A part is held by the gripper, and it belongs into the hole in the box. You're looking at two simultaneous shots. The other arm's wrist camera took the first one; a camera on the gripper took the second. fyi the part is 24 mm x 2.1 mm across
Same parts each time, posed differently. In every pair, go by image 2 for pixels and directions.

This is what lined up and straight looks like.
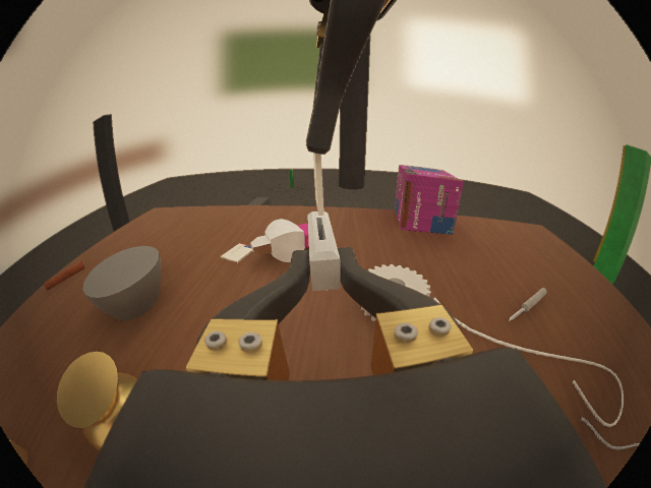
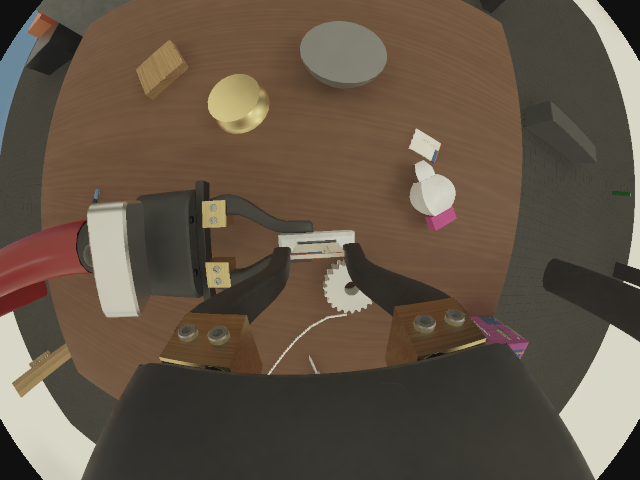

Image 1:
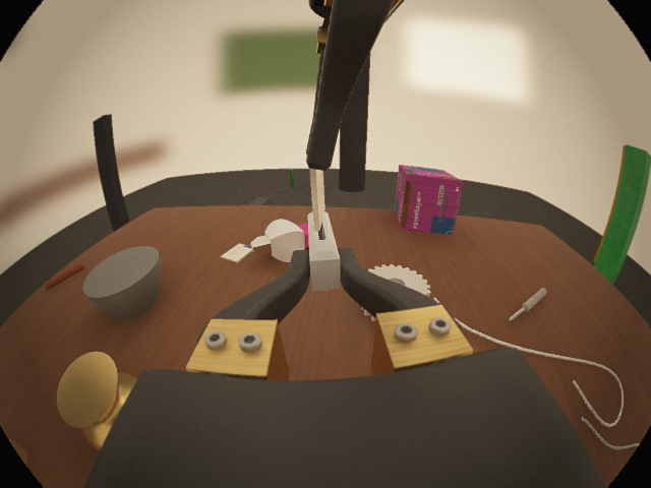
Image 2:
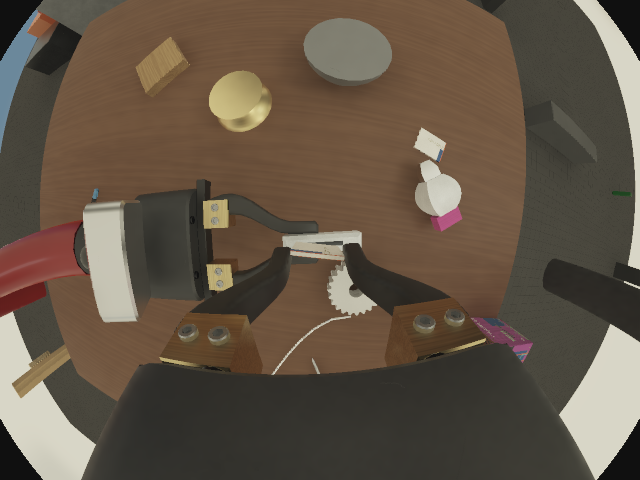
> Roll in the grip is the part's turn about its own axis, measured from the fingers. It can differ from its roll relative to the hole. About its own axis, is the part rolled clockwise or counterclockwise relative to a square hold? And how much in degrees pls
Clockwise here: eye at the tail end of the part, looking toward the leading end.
Clockwise, 9°
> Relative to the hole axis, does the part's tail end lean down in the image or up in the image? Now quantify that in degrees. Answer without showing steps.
0°
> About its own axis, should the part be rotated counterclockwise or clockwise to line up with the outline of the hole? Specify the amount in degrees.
Counterclockwise, 9°
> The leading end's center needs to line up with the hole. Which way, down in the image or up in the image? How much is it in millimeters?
0 mm
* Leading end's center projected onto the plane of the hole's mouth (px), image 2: [316, 244]
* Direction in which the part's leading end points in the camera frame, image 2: [-0.02, -0.12, 0.99]

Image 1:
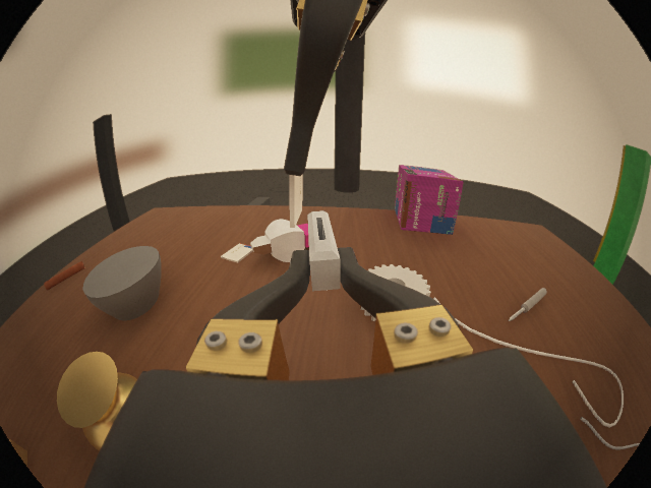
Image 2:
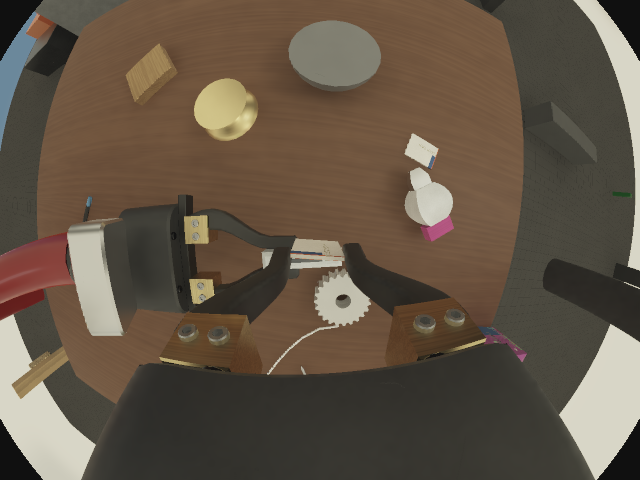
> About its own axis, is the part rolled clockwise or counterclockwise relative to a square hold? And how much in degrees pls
Clockwise, 7°
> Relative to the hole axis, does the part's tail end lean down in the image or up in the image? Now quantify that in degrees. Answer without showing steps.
Down, 5°
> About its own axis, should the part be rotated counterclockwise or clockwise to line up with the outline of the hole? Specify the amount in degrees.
Counterclockwise, 7°
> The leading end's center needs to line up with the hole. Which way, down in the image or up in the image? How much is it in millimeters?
Down, 11 mm
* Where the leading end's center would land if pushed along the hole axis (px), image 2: [316, 241]
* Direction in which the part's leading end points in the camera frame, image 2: [-0.03, -0.21, 0.98]

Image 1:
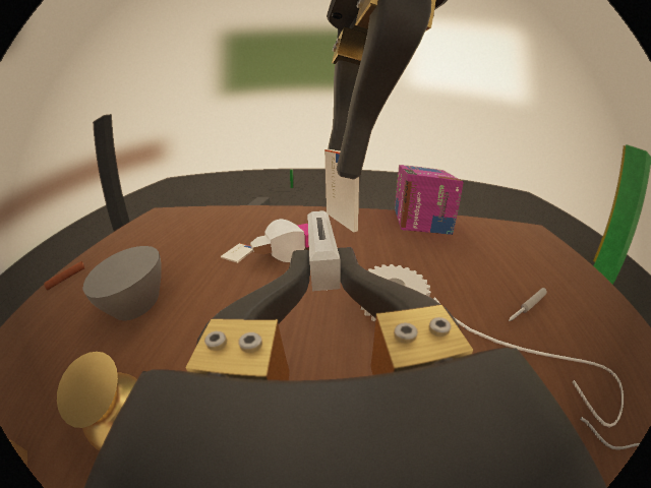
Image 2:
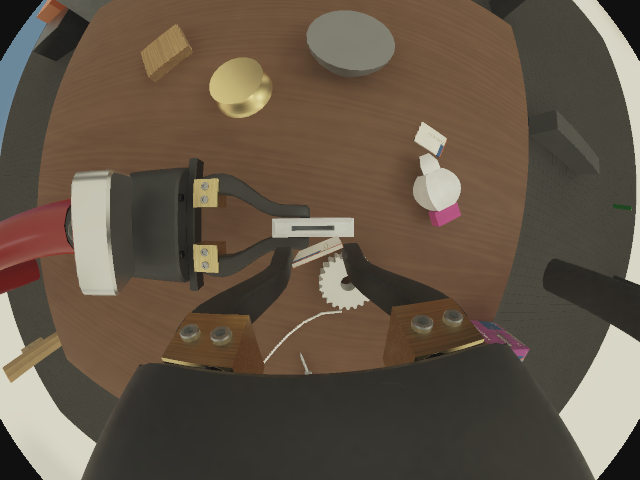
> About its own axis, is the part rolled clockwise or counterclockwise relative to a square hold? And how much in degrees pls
Counterclockwise, 20°
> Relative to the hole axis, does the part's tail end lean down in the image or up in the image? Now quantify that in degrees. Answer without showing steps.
0°
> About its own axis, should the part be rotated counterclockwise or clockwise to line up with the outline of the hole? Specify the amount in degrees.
Clockwise, 23°
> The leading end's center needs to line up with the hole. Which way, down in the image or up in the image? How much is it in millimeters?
Up, 10 mm
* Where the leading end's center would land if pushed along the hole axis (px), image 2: [318, 244]
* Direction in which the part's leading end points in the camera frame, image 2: [0.02, -0.13, 0.99]
